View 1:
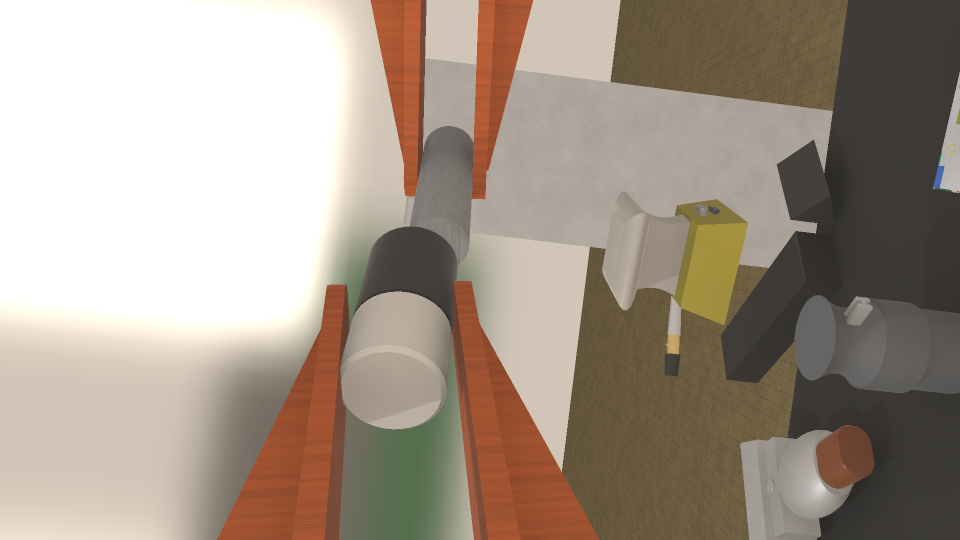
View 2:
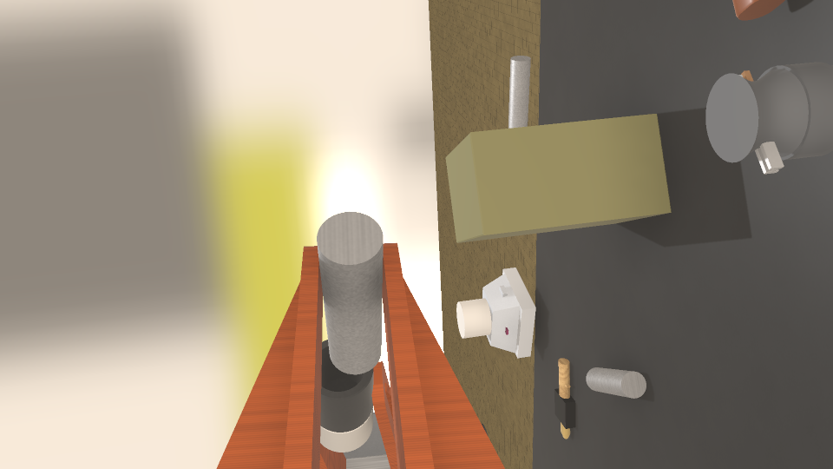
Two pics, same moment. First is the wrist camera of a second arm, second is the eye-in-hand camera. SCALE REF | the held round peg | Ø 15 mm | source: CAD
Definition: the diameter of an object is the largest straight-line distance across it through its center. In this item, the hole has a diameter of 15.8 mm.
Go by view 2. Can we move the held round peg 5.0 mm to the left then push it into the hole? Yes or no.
Yes. It's already straight, so go ahead.
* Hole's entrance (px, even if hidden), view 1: (413, 264)
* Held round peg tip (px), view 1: (437, 244)
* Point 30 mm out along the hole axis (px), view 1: (424, 203)
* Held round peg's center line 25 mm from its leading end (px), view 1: (443, 196)
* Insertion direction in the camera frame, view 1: [-0.02, 0.54, -0.84]
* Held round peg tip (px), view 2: (355, 350)
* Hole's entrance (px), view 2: (339, 367)
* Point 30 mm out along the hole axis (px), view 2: (335, 315)
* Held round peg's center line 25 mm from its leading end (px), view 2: (353, 305)
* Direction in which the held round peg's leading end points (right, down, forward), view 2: [-0.05, 0.60, 0.80]
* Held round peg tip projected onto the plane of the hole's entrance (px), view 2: (356, 365)
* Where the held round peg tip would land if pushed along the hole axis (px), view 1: (435, 265)
